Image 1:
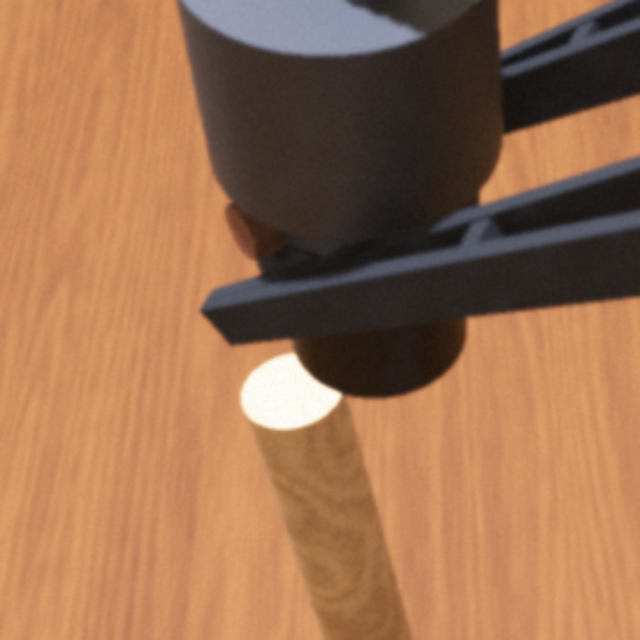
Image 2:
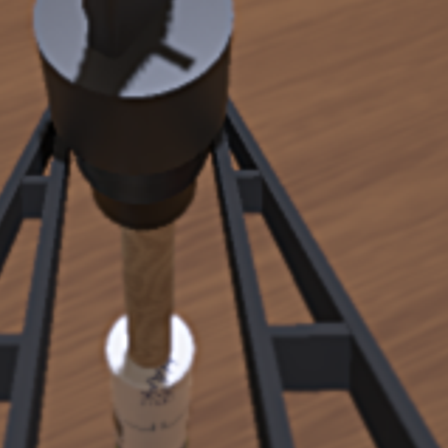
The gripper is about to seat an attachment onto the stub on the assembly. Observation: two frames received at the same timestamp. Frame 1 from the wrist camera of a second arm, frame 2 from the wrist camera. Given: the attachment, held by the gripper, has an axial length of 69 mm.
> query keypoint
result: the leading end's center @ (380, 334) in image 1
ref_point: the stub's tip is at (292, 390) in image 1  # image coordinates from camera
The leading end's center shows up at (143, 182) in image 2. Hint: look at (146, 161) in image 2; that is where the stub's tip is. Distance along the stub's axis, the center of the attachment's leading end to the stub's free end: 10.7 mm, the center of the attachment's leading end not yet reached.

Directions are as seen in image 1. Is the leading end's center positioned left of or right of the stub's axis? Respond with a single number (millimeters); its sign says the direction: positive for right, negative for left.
9.0
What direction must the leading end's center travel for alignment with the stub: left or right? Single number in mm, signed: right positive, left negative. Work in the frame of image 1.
-9.0
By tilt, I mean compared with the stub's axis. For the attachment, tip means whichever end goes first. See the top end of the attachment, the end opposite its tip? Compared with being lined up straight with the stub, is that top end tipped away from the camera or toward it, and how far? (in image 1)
Toward the camera, 4 degrees.
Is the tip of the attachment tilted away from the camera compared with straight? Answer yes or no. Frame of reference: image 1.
yes
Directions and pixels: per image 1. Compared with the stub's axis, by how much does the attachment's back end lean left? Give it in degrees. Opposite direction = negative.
-4
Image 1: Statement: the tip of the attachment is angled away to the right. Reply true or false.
false
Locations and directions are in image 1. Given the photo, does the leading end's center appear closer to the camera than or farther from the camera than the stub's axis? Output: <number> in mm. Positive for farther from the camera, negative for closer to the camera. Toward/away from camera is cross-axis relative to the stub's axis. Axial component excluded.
-6.8
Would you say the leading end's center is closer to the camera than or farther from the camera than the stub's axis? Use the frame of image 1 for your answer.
Closer
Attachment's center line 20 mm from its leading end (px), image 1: (360, 164)
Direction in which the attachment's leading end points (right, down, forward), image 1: [-0.05, 0.65, 0.76]
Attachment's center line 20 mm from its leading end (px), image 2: (139, 107)
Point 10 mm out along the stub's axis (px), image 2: (146, 123)
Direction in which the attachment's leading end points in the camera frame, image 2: [0.02, 0.62, 0.78]
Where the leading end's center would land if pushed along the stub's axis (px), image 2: (144, 223)
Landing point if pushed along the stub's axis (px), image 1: (399, 415)
